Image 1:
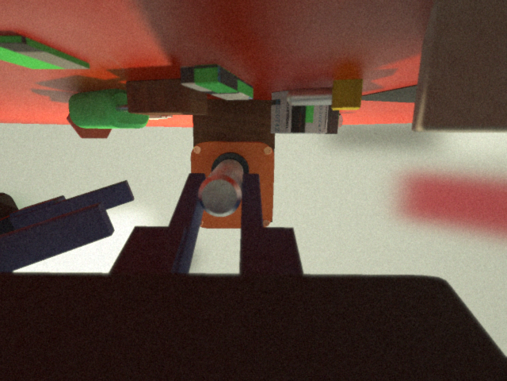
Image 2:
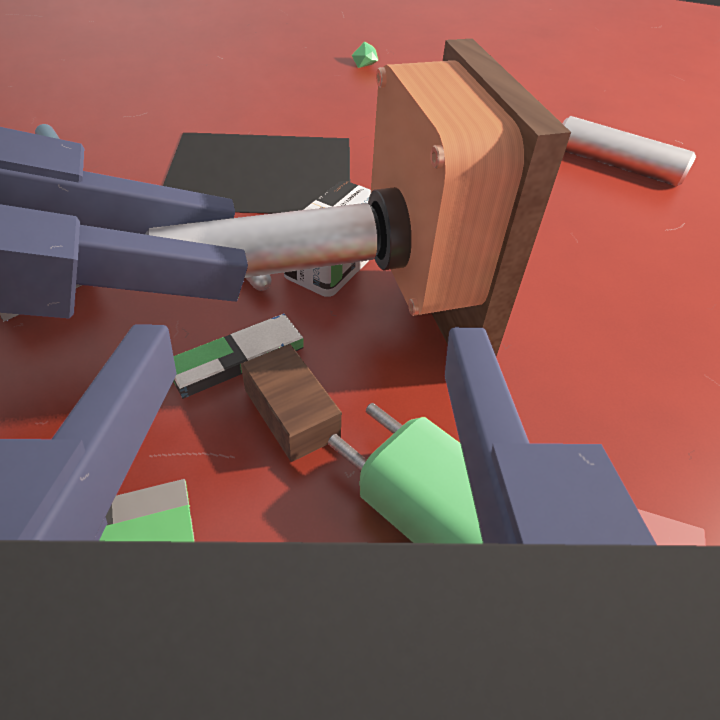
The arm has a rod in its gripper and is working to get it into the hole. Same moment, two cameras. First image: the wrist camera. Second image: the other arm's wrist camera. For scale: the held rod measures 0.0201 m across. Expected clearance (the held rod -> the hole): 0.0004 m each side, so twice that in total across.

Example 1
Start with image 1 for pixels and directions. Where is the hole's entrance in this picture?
(230, 171)
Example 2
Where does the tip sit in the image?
(229, 172)
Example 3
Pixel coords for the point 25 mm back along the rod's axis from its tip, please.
(227, 178)
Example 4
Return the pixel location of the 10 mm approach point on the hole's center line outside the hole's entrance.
(229, 173)
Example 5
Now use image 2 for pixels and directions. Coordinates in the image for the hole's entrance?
(377, 230)
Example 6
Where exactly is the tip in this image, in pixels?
(374, 231)
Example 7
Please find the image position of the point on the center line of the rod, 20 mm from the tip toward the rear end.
(319, 238)
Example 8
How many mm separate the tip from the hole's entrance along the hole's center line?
1.5 mm
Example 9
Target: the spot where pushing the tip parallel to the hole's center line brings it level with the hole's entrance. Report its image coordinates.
(377, 230)
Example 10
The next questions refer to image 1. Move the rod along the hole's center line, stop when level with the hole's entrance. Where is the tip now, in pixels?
(230, 172)
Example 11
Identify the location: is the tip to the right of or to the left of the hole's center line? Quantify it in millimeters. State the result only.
0.1 mm left
